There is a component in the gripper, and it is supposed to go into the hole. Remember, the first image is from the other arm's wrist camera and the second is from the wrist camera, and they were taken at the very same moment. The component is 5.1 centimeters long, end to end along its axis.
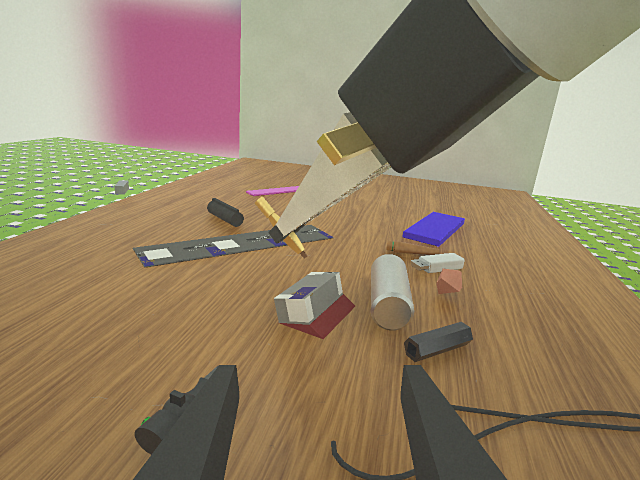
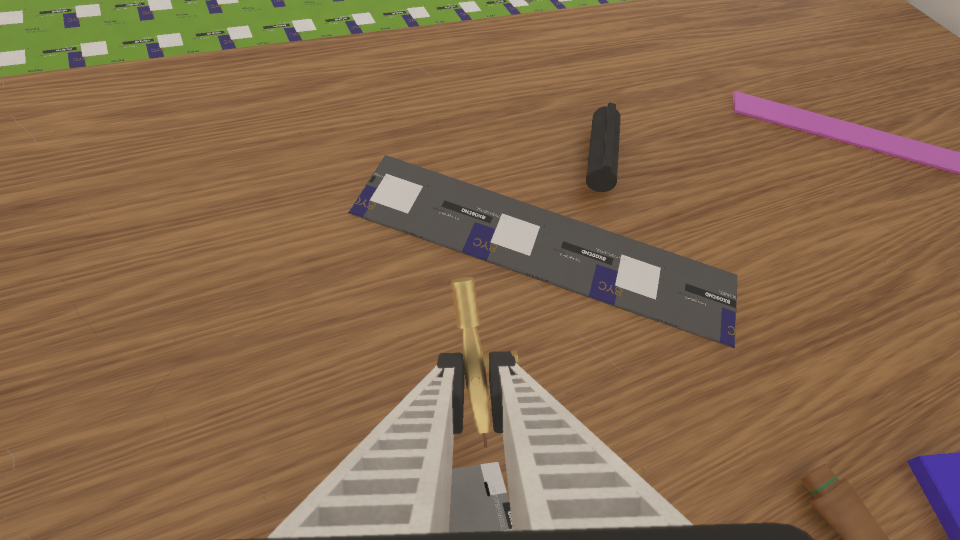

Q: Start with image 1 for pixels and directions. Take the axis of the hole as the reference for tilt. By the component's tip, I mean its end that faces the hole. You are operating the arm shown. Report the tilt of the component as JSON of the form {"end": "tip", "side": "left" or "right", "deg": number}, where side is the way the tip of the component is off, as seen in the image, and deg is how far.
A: {"end": "tip", "side": "right", "deg": 29}
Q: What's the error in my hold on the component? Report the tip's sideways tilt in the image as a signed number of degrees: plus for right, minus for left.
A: 29°
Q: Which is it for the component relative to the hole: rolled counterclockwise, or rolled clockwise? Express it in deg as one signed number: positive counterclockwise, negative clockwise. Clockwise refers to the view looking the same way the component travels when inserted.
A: -12
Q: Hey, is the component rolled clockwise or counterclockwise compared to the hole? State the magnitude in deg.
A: 12 degrees clockwise
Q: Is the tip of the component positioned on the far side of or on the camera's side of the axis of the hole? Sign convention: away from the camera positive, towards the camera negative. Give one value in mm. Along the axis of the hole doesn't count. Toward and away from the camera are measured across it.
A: 3.6
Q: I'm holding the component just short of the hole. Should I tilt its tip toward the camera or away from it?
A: Away from the camera.
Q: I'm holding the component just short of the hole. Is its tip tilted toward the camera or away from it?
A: Toward the camera.
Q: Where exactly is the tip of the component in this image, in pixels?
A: (306, 257)
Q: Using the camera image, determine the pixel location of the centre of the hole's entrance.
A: (318, 274)
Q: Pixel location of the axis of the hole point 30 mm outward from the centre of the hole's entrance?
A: (310, 232)
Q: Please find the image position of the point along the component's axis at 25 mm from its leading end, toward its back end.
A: (282, 229)
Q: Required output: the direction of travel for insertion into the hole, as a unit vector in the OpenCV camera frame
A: [0.17, 0.96, 0.21]
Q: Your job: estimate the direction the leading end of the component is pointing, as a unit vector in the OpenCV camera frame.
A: [0.64, 0.77, 0.02]
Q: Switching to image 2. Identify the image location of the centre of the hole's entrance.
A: (487, 488)
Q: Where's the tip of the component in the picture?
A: (485, 444)
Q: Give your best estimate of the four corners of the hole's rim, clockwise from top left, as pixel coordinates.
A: (483, 481), (487, 481), (490, 495), (487, 496)
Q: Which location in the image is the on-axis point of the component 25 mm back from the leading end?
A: (474, 365)
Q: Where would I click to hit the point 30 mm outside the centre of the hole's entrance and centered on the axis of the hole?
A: (498, 429)
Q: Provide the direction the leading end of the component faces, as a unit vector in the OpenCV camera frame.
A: [0.13, 0.98, 0.15]
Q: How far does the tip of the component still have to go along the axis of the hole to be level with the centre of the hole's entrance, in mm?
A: 12.7 mm
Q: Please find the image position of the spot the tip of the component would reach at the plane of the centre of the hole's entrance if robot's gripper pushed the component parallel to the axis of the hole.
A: (481, 468)
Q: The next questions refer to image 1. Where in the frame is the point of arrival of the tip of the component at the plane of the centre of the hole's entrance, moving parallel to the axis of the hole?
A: (309, 274)
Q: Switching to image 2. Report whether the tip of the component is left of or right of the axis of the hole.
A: left
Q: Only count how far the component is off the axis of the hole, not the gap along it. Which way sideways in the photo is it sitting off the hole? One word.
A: left
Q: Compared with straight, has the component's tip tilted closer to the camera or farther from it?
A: Closer to the camera.
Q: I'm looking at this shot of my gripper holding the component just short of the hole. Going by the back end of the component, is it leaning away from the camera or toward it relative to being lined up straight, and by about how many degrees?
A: Away from the camera, 27°
